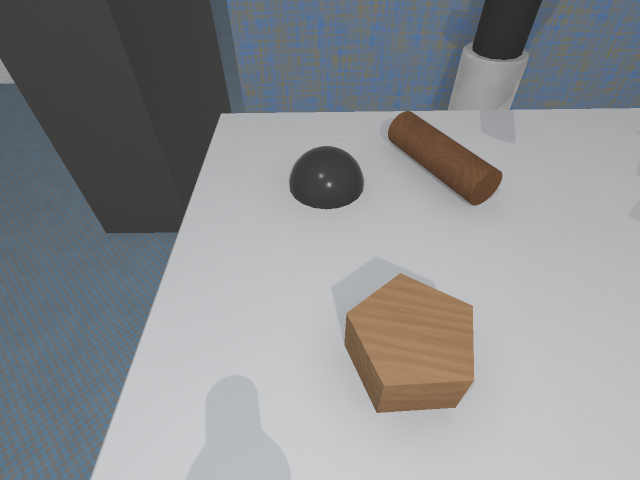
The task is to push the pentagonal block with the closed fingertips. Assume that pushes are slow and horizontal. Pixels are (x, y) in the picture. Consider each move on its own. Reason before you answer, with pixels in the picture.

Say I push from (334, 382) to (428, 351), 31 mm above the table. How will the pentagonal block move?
Center of mass: (409, 344)
Looking along the push, its line passes 12 mm right of the center of mass.
Pushing on the right turns it counterclockwise.
Answer: It slides, and turns counterclockwise by about 25° (seen from above).

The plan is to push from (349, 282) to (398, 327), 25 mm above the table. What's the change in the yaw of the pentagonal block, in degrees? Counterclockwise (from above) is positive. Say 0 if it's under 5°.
Center of mass: (409, 344)
The line of the push goes through the center of mass.
That leaves almost no lever to turn it.
Answer: 0

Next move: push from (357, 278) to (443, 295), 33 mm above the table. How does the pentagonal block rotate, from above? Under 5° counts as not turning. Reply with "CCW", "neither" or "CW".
Center of mass: (409, 344)
Looking along the push, its line passes 30 mm left of the center of mass.
Pushing on the left turns it clockwise.
Answer: CW

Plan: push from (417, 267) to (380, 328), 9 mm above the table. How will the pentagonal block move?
Center of mass: (409, 344)
Looking along the push, its line passes 21 mm right of the center of mass.
Pushing on the right turns it counterclockwise.
Answer: It slides, and turns counterclockwise by about 30° (seen from above).
